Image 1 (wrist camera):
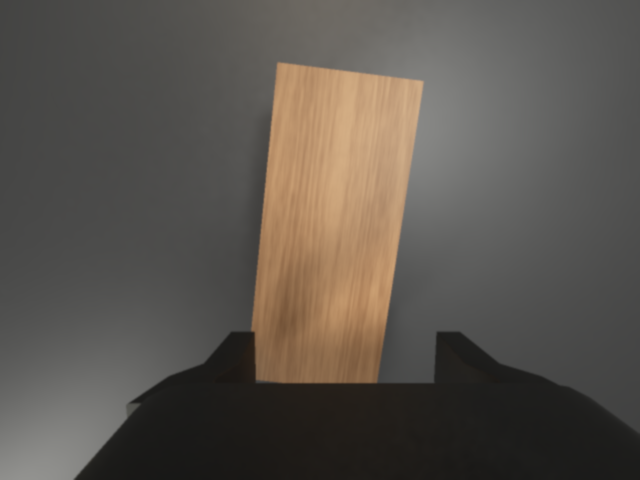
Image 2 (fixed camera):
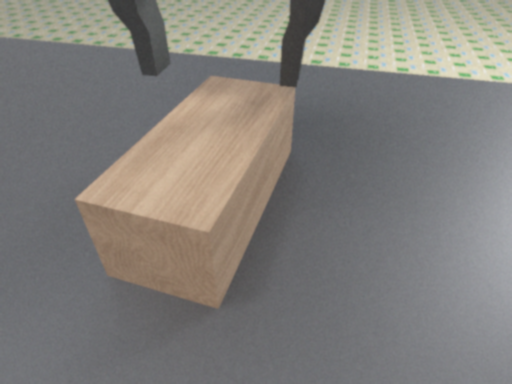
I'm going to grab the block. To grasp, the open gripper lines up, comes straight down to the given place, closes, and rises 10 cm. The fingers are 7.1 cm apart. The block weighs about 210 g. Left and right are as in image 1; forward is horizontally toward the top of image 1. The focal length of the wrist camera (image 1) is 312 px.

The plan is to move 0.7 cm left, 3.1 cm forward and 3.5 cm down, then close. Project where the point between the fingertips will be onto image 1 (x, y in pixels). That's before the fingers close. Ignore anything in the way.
(325, 262)

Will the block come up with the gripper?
Yes.

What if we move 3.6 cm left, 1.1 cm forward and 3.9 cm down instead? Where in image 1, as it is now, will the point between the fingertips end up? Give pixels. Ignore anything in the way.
(270, 298)

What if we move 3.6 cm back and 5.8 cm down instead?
(336, 365)
